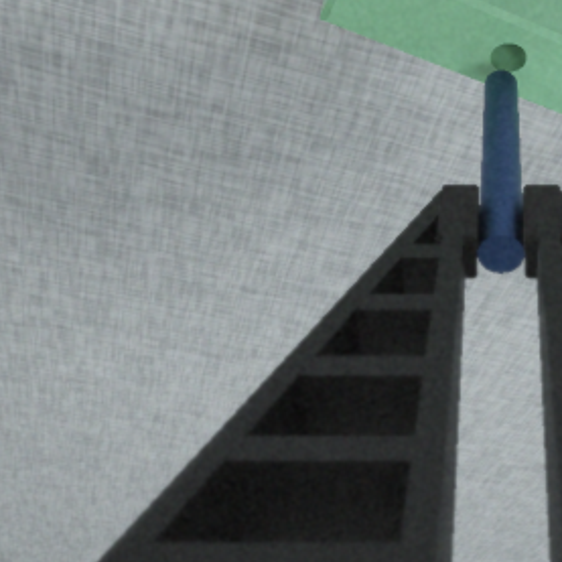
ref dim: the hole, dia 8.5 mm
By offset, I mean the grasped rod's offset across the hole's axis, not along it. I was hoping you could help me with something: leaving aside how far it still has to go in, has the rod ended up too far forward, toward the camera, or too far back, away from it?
back
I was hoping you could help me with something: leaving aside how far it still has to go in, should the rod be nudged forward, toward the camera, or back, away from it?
forward
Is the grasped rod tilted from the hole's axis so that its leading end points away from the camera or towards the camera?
Away
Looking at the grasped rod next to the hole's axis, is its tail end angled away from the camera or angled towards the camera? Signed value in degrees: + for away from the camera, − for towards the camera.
-17
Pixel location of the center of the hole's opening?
[508, 57]
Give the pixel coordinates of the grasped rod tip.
[501, 85]
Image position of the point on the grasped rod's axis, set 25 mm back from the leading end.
[501, 136]
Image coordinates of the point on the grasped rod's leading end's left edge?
[484, 85]
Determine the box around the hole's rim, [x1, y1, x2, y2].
[490, 43, 526, 72]
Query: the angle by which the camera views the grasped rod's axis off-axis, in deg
24
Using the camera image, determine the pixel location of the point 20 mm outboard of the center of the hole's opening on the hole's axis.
[508, 117]
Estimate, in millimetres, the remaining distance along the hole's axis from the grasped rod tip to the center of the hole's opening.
7.5 mm
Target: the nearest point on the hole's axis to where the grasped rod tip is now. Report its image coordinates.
[508, 79]
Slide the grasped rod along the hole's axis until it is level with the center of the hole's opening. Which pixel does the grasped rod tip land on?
[501, 63]
